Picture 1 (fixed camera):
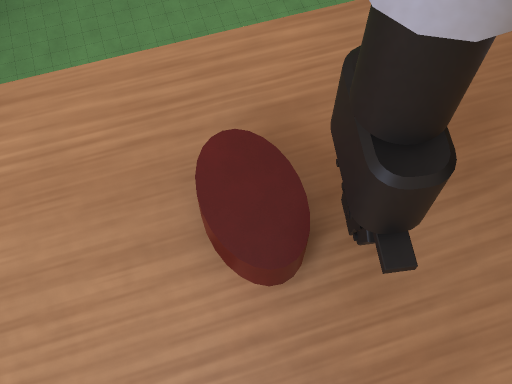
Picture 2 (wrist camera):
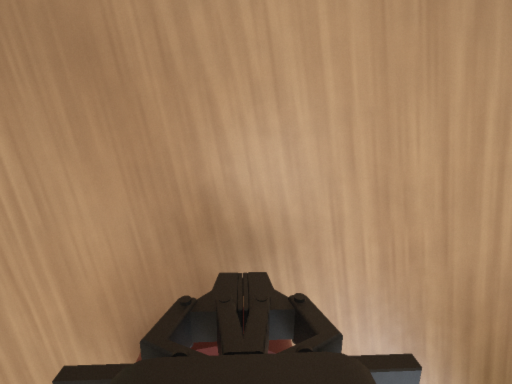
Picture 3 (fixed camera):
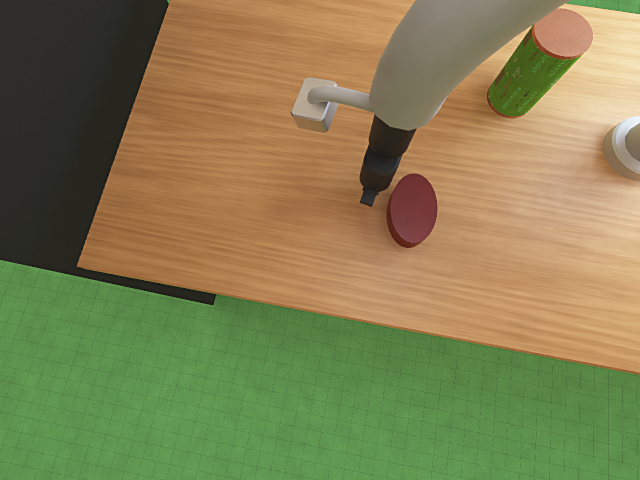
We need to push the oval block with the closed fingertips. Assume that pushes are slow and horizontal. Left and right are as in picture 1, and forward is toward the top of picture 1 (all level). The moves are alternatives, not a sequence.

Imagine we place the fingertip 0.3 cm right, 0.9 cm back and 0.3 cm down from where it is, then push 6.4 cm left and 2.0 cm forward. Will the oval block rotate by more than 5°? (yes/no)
no

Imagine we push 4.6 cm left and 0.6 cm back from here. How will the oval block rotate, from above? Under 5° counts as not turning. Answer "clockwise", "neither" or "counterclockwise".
clockwise

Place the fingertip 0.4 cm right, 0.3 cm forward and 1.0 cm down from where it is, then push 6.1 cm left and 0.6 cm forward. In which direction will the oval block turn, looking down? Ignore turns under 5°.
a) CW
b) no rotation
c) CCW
b
